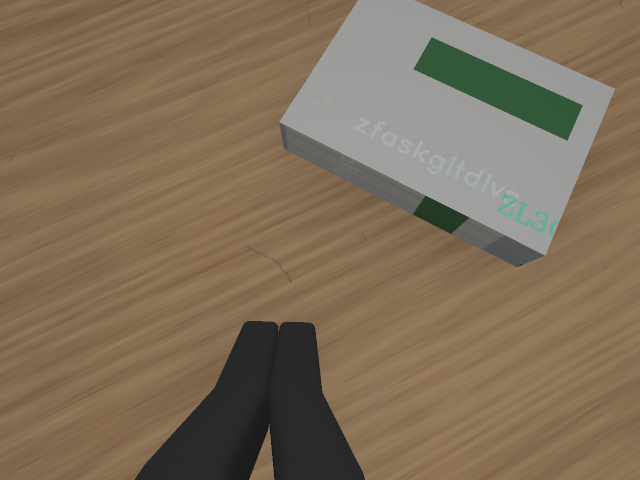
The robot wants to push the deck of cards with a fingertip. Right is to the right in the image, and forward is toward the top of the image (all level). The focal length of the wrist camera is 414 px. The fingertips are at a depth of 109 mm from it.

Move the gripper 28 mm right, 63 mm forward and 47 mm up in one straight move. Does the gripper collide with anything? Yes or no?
No

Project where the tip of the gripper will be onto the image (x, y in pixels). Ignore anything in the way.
[412, 5]
